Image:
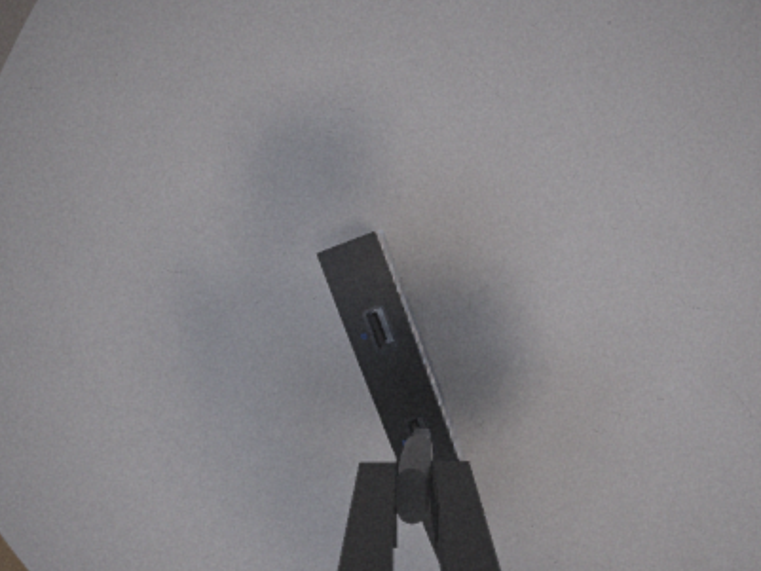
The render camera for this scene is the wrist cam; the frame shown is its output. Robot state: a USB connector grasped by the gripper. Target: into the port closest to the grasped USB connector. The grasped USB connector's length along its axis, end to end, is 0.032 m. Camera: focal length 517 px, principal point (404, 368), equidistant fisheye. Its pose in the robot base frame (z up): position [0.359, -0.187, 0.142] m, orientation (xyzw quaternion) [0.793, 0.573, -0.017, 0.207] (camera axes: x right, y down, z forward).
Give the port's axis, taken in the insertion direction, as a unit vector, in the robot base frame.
[0.00, -0.28, -0.96]

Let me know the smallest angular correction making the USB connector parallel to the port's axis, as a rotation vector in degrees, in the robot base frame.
[-6, 2, -1]

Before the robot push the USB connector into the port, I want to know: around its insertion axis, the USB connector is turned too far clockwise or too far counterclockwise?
Too far clockwise

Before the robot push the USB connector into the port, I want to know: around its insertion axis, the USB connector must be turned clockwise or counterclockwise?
Counterclockwise

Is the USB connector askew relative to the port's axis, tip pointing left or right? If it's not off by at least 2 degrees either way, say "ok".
Right

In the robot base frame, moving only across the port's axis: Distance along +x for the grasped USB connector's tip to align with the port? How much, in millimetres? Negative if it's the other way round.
+1.3

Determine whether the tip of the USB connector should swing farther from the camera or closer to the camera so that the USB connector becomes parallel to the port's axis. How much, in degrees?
1 degree closer
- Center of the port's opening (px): (421, 436)
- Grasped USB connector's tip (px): (422, 447)
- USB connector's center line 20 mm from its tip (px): (416, 475)
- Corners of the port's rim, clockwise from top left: (406, 421), (422, 416), (435, 451), (420, 456)
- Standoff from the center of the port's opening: 12.2 mm
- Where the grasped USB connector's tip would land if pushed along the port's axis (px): (420, 432)
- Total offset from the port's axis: 1.3 mm
